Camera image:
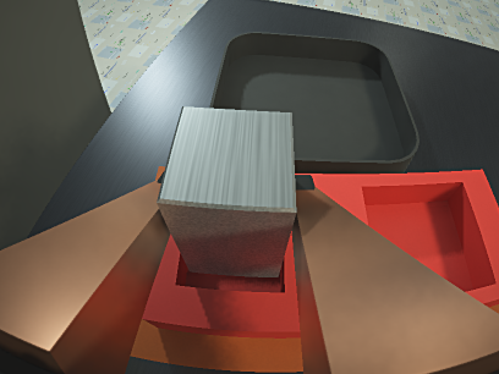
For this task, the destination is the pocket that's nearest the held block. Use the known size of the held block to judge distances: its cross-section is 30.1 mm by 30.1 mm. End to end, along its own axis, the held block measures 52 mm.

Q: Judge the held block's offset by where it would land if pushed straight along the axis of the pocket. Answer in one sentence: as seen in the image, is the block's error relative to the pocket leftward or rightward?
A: Its error is rightward.
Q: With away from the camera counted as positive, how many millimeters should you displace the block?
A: -1.2 mm
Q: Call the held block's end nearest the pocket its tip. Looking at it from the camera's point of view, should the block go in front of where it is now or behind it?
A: front
